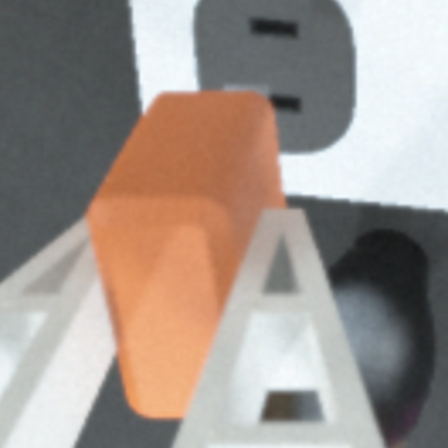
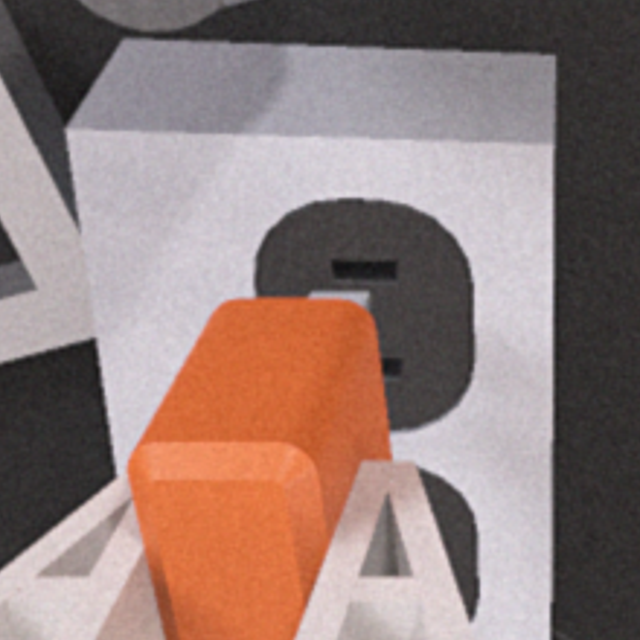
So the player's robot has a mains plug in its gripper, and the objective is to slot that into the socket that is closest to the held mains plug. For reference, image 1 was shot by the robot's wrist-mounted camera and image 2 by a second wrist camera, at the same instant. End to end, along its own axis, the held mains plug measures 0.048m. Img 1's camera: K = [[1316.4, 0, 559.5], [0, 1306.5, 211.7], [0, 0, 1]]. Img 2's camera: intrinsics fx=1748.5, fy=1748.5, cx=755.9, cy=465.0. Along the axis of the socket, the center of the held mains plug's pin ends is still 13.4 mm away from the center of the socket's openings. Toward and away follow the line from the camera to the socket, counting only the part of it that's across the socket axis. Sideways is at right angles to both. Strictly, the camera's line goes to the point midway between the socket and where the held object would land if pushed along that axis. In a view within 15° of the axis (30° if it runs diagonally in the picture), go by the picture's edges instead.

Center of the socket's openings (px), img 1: (274, 66)
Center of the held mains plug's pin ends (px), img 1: (253, 127)
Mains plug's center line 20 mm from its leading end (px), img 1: (224, 199)
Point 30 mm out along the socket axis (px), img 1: (213, 161)
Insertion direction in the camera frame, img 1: [0.09, -0.52, 0.85]
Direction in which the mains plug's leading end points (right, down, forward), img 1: [0.00, -0.53, 0.85]
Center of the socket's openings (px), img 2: (366, 321)
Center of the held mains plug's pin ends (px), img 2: (349, 349)
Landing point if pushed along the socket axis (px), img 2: (361, 293)
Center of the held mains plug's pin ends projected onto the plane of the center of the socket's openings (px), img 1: (278, 87)
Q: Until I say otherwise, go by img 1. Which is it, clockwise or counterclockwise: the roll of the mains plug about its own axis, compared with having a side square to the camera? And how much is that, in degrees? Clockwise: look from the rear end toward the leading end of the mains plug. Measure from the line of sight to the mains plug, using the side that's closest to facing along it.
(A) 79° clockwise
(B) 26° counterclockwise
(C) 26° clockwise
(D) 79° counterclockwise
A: B
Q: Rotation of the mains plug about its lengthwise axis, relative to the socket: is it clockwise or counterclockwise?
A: Counterclockwise
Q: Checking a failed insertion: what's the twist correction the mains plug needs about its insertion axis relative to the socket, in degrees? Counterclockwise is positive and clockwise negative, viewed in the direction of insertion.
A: -4°
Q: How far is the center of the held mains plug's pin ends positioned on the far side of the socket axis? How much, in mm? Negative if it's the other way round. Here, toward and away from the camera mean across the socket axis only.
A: 2.9
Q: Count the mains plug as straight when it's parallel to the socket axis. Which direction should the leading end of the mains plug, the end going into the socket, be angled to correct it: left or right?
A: right
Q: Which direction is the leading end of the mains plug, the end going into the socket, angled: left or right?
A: left
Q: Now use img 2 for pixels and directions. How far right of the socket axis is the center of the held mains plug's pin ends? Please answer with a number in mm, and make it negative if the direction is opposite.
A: -1.2
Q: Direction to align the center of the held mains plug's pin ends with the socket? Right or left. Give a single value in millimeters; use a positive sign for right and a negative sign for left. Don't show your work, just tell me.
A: 1.2
